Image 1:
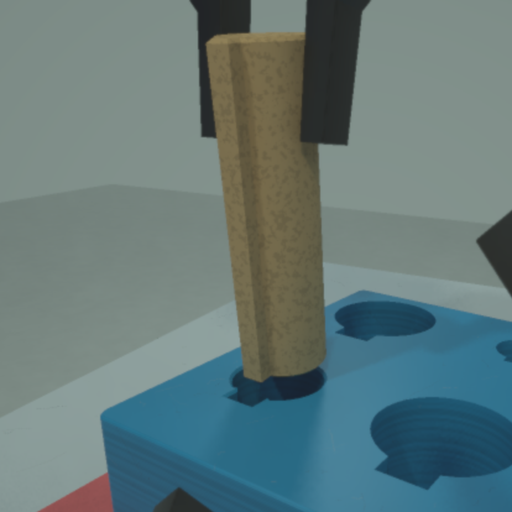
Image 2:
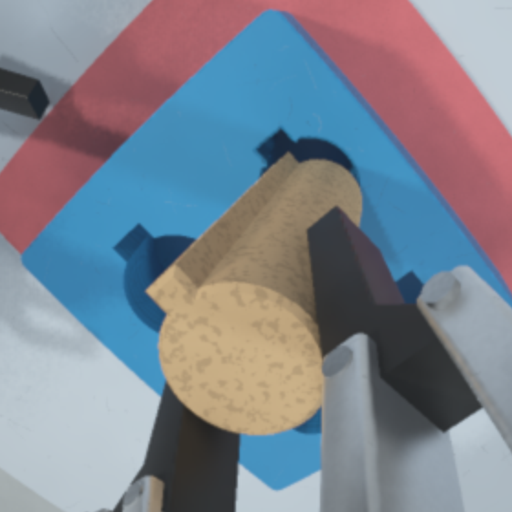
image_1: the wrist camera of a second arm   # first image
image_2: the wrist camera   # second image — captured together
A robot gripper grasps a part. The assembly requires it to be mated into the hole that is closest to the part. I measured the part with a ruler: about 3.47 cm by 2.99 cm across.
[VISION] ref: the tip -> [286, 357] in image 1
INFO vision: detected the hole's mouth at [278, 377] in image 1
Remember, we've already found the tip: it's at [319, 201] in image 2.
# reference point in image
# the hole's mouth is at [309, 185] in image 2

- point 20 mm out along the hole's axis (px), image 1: [277, 327]

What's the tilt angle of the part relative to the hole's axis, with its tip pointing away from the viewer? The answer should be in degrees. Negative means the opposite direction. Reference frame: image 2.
4

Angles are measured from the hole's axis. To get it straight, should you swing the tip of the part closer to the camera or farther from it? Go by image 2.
closer
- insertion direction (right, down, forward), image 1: [-0.02, 0.93, 0.37]

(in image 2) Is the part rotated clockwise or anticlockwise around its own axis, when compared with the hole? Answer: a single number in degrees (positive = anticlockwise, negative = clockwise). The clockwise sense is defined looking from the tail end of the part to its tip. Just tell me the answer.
2

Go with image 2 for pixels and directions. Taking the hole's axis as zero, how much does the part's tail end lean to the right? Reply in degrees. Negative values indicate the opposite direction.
-6

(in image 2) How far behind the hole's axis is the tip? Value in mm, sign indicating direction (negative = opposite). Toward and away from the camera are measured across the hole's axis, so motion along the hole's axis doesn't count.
3.5

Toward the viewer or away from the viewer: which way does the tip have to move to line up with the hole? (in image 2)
toward
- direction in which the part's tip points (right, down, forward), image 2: [0.19, -0.31, 0.93]
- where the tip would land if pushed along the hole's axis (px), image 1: [286, 372]
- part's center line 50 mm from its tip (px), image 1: [276, 228]
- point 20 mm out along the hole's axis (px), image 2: [307, 204]
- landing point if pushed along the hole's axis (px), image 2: [319, 195]
